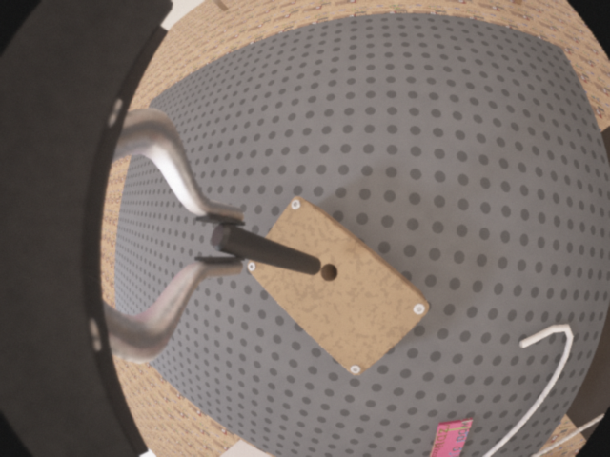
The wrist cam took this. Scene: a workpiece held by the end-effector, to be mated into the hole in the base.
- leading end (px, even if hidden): (314, 266)
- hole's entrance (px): (329, 272)
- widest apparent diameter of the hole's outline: 18 px
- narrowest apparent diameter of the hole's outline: 17 px
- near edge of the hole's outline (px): (337, 270)
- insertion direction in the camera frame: [0.41, 0.08, 0.91]
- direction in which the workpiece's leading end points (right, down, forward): [0.57, 0.28, 0.78]
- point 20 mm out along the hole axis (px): (316, 276)
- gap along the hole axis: 10.3 mm
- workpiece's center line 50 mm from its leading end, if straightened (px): (260, 274)
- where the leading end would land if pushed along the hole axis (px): (320, 265)

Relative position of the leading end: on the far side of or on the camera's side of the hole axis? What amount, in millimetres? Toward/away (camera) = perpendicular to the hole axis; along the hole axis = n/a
far side, 4.0 mm

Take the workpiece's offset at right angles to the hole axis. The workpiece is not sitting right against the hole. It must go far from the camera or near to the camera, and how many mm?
Near to the camera, by 4.0 mm.

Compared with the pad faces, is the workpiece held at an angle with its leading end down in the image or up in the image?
down

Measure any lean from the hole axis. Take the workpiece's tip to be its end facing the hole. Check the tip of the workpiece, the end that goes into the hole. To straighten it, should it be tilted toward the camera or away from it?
Away from it

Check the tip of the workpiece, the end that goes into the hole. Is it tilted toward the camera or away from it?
Toward the camera
